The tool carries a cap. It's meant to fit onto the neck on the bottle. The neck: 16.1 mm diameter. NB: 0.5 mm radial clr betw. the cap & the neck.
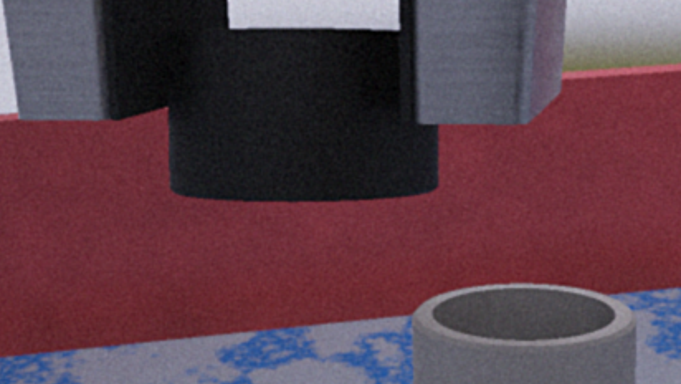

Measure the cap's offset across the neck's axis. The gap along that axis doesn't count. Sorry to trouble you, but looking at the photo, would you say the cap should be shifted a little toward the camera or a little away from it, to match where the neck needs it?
toward
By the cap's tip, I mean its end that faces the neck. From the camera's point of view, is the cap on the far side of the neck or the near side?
The far side
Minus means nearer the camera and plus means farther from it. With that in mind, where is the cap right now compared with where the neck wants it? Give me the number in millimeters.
+9.9 mm
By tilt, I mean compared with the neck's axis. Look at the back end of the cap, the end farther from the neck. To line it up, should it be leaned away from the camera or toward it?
Toward it
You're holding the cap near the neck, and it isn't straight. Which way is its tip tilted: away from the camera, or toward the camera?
toward
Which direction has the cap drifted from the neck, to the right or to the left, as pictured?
It has drifted to the left.
